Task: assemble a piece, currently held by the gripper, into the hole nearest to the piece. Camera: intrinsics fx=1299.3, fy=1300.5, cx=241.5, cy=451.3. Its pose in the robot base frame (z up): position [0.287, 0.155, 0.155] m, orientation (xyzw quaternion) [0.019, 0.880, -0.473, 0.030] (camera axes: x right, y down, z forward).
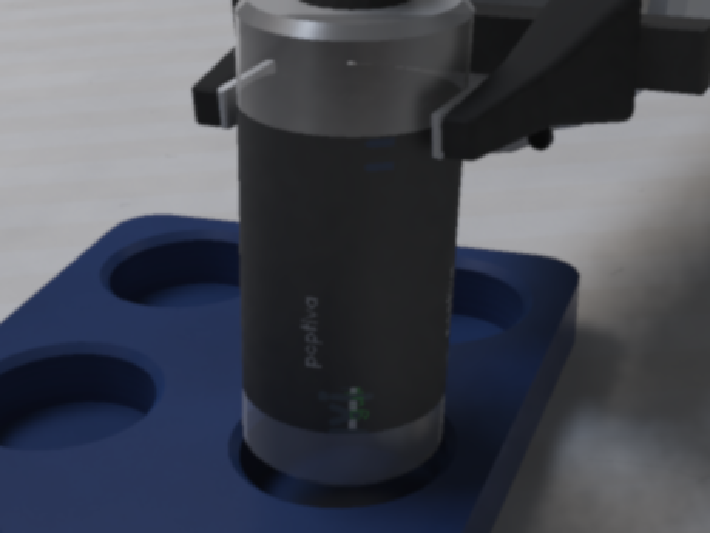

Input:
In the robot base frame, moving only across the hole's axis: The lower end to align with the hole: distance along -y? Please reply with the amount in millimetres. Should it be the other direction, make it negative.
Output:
0

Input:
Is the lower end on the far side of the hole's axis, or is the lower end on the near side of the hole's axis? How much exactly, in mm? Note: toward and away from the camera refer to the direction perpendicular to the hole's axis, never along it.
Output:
0 mm

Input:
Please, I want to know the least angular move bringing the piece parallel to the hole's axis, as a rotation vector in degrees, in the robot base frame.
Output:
[0, 3, 0]

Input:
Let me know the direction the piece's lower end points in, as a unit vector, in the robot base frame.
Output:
[0.05, 0.01, -1.00]

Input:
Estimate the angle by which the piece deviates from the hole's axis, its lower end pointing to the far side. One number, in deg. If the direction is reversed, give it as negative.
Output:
-1

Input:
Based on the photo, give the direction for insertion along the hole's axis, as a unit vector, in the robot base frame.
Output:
[0.00, 0.00, -1.00]

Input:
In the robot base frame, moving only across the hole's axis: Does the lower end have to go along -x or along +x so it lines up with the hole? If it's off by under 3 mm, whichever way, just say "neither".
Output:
neither

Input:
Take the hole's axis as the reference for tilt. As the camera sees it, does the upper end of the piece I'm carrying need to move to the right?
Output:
No
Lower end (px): (341, 436)
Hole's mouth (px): (341, 441)
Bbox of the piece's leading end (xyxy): [254, 391, 430, 486]
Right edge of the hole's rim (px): (446, 437)
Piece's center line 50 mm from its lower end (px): (348, 192)
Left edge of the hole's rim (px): (238, 444)
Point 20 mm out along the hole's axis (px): (338, 351)
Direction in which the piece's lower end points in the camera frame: [0.02, 0.84, 0.54]
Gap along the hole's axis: 1 mm
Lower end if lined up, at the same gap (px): (341, 436)
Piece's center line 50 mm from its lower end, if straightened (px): (333, 194)
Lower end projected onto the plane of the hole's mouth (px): (342, 440)
